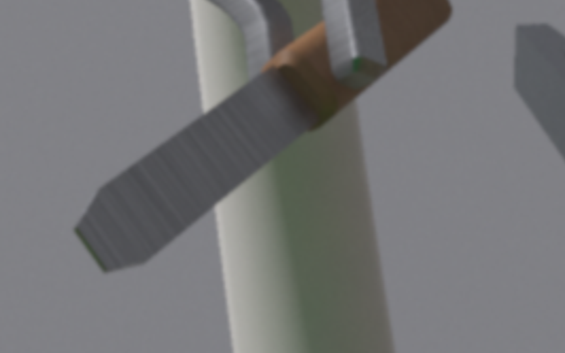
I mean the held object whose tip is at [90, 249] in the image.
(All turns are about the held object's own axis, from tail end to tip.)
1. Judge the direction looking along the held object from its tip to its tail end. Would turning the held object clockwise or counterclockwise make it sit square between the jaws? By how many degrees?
clockwise, 11°
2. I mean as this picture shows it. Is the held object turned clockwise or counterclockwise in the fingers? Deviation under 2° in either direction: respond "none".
counterclockwise
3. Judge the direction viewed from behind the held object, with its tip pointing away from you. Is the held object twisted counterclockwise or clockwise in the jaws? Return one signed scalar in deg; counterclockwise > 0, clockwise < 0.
-11
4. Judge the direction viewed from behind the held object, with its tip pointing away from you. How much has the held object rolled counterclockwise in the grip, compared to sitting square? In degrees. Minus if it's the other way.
-11
